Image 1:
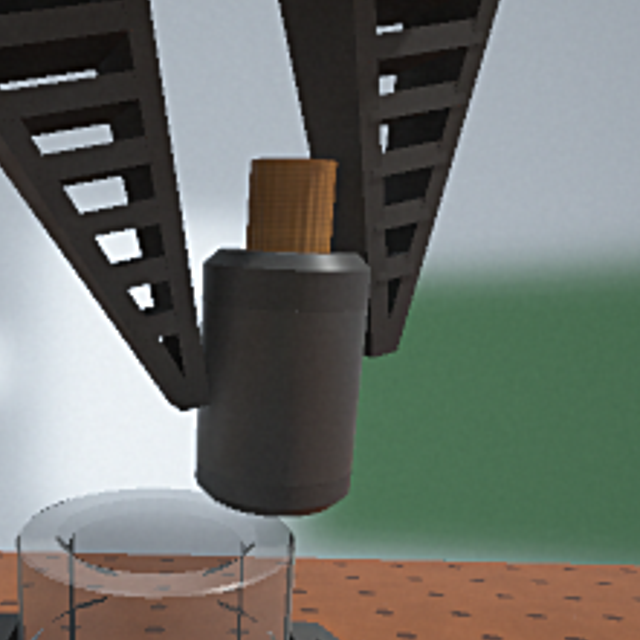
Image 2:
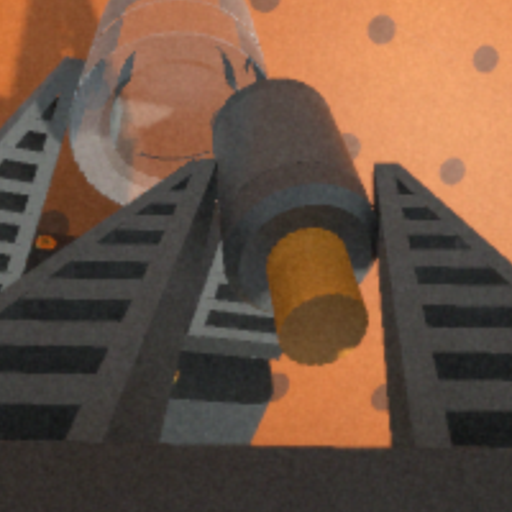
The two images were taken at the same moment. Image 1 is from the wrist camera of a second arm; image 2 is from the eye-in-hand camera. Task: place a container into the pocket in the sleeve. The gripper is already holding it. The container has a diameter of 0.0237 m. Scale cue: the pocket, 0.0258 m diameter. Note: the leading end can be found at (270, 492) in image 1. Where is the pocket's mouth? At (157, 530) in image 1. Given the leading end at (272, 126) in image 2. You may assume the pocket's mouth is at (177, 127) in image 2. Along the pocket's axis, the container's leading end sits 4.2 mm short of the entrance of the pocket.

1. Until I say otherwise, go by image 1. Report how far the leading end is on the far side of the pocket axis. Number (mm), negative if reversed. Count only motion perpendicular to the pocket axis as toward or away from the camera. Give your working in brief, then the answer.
Image 1: leading end at (270, 492), pocket at (157, 530)
Image 2: leading end at (272, 126), pocket at (177, 127)
Let g be the gap along the axis, d the offset away from image 1's camera, and s the offset to the right in image 1
s ≈ 16.9 mm
In image 1 it looks 6.0 mm out along the axis: 0.93 g + 0.37 d - 0.03 s = 6.0
In image 2 it looks 0.7 mm out along the axis: 0.49 g - 0.83 d + 0.27 s = 0.7
Solving: g = 4.2 mm, d = 7.1 mm
So: 7.1

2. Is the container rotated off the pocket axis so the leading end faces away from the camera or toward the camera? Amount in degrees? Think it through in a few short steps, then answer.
If it were straight, the container would be seen about 72° from end-on
It's seen about 70° from end-on
Its rear end leans 72 - 70 = 2° toward the camera, so its leading end points away from the camera
So: 2 degrees away

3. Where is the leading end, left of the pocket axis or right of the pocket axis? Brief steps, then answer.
Leading end at (270, 492), pocket at (157, 530)
Gap along the axis ≈ 4.2 mm
Pushed straight in, it lands at (269, 518)
Its miss has a component of 111.4 px right
Scale that way ≈ 6.6 px/mm
Offset = 111.4 / 6.6 = 16.9 mm
So: Right
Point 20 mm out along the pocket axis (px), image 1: (159, 397)
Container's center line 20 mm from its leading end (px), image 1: (279, 365)
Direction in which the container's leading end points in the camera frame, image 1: [-0.04, 0.97, 0.25]
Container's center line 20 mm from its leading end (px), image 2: (288, 190)
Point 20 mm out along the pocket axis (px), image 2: (176, 187)
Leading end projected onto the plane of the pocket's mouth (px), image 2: (269, 116)

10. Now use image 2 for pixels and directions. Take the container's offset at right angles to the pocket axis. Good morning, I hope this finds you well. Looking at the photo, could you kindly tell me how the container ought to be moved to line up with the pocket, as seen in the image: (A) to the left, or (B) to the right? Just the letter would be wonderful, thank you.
A

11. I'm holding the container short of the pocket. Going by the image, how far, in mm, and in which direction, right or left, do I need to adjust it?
18.3 mm, left
